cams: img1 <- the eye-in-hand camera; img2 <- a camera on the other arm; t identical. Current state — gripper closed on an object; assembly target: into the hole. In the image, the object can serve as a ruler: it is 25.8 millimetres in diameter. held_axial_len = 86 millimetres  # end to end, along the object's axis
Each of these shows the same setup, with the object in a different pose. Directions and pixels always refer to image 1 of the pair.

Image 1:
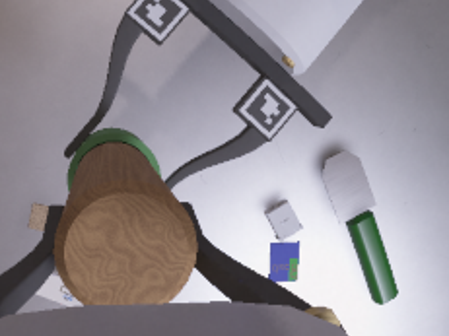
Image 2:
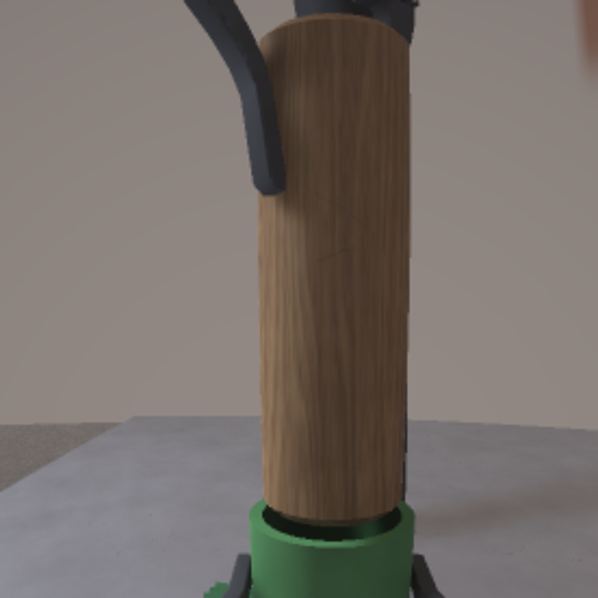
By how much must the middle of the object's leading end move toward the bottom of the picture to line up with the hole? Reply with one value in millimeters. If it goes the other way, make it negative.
0.0
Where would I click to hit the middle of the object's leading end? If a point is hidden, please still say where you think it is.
[114, 180]
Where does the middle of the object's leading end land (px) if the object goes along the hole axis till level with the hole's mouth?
[114, 180]

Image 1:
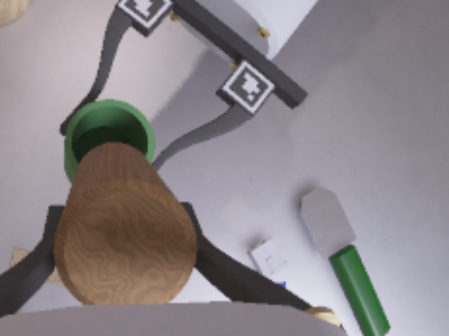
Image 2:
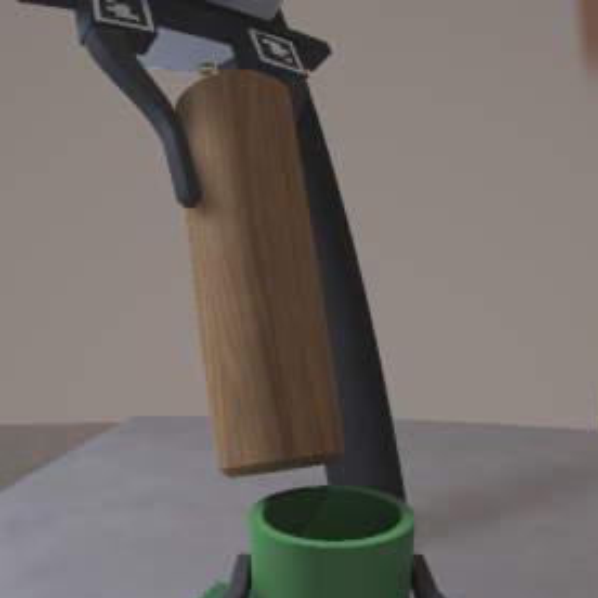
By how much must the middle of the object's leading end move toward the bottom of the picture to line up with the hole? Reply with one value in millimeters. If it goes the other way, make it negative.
-14.1
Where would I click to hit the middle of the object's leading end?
[114, 180]
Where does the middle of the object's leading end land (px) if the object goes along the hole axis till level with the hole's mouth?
[112, 183]

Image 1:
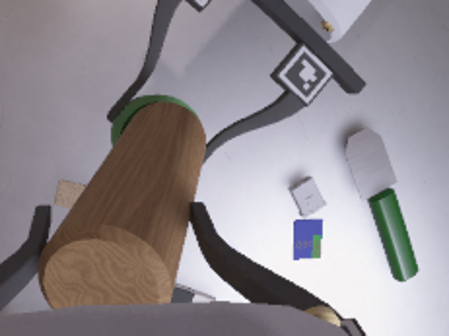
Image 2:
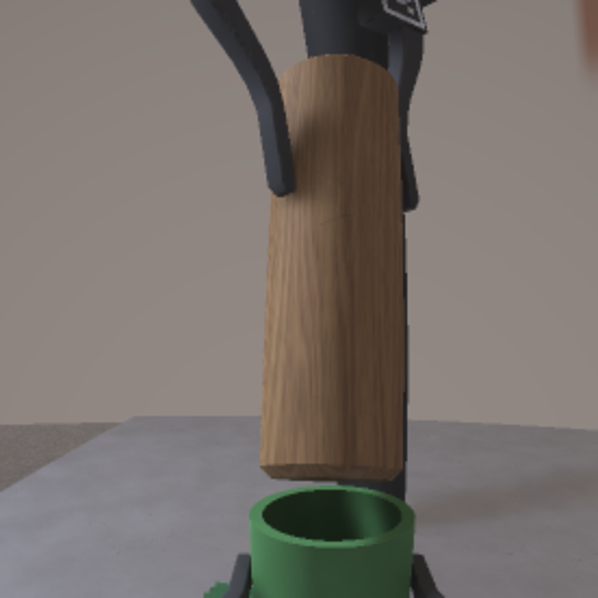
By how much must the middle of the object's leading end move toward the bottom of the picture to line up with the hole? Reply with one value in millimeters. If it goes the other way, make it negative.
1.4
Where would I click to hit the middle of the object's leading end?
[166, 138]
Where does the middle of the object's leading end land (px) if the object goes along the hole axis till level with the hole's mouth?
[164, 137]
